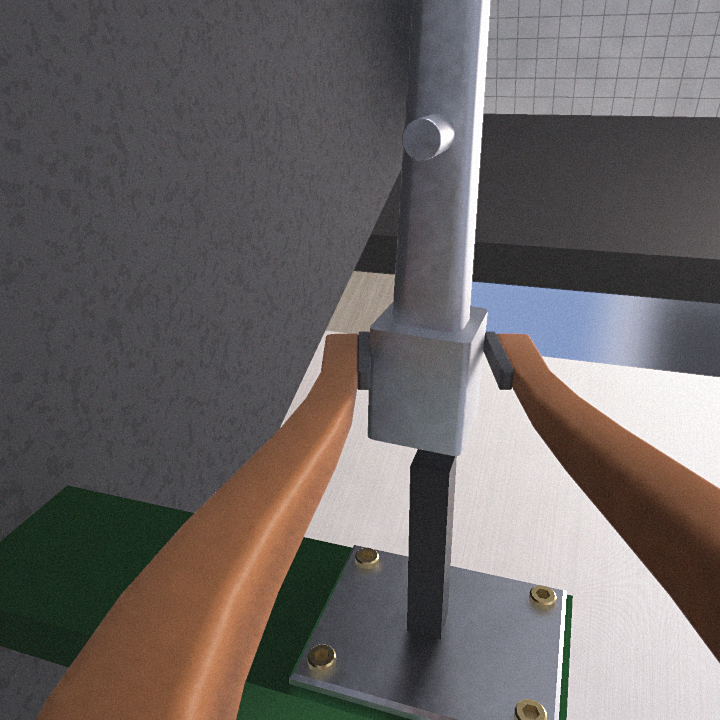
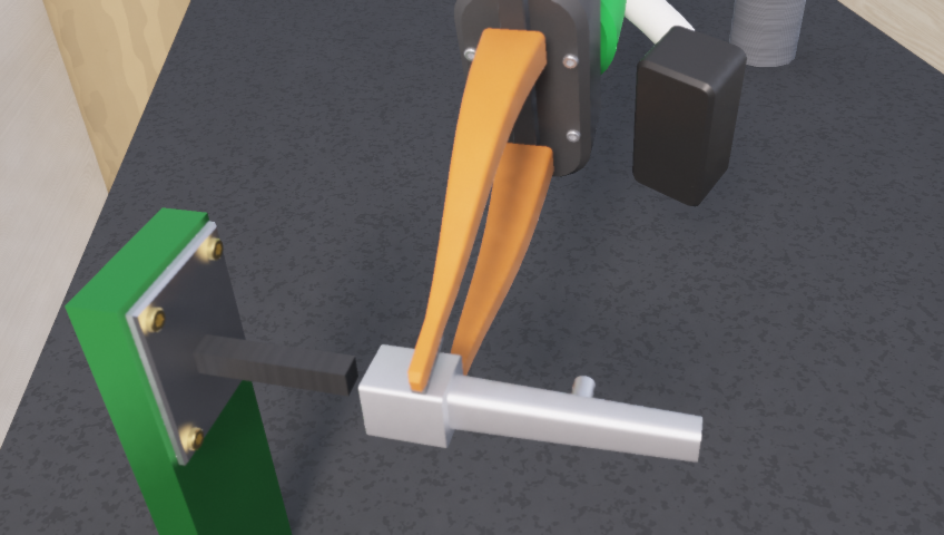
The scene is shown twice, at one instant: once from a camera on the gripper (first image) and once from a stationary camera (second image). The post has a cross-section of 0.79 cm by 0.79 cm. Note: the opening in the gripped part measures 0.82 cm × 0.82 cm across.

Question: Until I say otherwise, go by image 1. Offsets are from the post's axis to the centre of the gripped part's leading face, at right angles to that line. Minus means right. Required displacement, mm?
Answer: -2 mm
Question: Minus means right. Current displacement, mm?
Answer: 2 mm
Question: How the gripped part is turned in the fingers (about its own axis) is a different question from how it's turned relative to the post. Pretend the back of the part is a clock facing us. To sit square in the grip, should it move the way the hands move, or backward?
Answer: It should move backward, 19.2°.
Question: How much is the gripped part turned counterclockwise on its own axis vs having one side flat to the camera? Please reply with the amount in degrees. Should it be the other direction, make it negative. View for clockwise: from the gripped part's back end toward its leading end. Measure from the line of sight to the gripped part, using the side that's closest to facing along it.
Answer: -12.6
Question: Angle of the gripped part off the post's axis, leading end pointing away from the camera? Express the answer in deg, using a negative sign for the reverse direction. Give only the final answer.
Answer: -1.2
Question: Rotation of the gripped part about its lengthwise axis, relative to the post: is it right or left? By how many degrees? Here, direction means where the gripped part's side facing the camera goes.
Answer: Left, 1.2°
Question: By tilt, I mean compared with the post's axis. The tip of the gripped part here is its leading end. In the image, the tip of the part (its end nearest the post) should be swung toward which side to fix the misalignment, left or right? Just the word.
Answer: right
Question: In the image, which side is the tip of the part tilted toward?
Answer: Left
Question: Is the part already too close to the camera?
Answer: No
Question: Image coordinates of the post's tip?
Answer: (434, 458)
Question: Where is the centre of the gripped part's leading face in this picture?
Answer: (424, 425)
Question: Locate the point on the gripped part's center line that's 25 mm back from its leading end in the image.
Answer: (431, 307)
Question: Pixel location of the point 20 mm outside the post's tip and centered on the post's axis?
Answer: (437, 369)
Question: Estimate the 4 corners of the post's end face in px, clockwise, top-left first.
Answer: (419, 444), (457, 451), (449, 473), (410, 466)
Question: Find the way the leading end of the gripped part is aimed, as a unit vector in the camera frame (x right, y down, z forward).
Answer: [-0.02, 0.91, 0.42]
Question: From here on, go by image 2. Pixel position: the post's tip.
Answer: (351, 376)
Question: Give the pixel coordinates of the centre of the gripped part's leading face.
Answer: (374, 389)
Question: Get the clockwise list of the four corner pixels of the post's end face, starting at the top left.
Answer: (355, 355), (358, 376), (348, 396), (344, 375)
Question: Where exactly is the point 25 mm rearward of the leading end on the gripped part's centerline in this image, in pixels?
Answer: (461, 402)
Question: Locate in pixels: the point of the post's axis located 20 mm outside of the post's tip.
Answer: (421, 386)
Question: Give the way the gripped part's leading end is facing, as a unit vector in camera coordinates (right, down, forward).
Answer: [-0.96, -0.11, 0.25]
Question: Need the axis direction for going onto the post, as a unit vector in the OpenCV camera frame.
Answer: [-0.97, -0.11, 0.22]
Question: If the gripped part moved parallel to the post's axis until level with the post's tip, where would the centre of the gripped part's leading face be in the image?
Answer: (351, 385)
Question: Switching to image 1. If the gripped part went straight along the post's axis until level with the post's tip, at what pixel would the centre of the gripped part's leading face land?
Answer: (423, 453)
